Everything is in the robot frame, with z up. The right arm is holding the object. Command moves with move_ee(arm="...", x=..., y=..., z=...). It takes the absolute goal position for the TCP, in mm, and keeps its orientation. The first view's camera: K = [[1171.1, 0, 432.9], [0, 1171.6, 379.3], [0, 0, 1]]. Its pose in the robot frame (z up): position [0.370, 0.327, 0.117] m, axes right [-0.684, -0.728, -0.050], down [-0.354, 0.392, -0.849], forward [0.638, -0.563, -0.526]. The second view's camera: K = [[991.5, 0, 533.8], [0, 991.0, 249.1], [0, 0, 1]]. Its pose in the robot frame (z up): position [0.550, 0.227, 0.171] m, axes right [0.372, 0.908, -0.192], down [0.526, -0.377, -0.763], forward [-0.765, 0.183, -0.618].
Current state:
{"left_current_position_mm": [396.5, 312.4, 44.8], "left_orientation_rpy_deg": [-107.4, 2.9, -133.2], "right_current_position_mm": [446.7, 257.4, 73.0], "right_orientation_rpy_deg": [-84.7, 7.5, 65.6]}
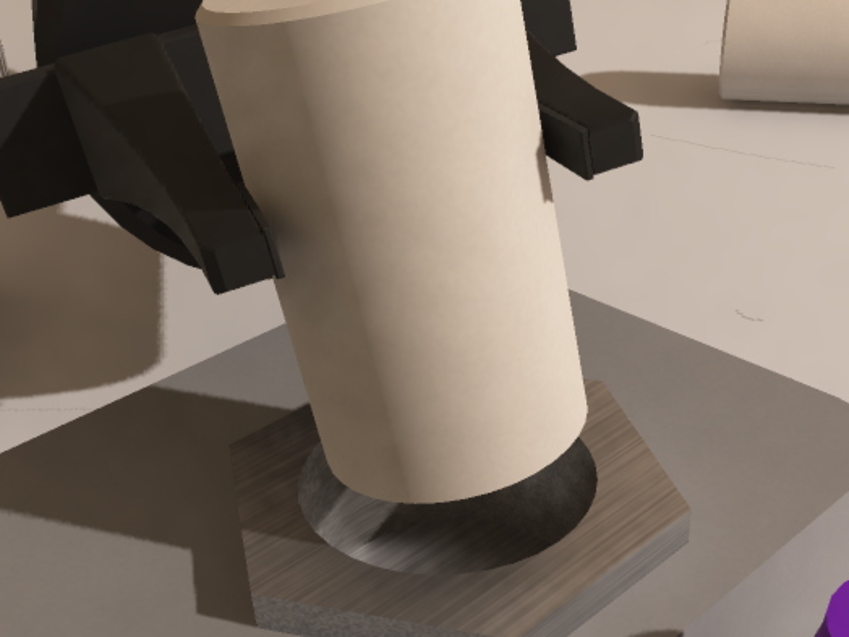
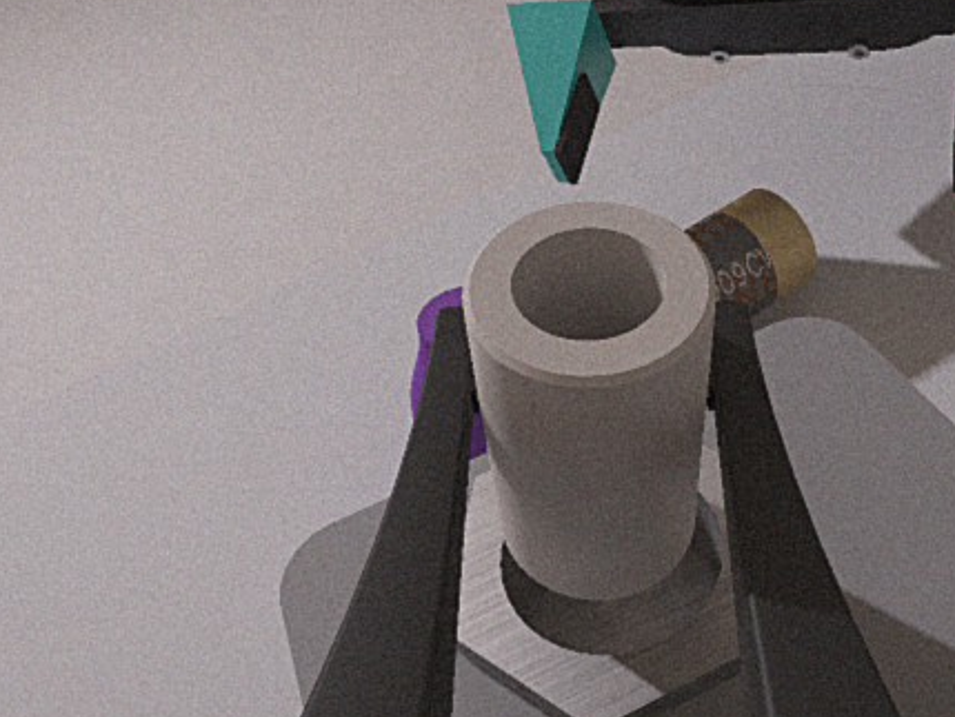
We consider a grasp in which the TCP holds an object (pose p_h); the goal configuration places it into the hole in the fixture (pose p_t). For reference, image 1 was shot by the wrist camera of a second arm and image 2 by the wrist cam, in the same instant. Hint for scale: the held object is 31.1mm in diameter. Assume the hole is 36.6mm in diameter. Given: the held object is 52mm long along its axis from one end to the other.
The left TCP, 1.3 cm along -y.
move_ee(arm="left", x=396.5, y=299.4, z=44.8)

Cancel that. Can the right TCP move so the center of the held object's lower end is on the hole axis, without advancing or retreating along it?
move_ee(arm="right", x=448.8, y=257.2, z=73.0)
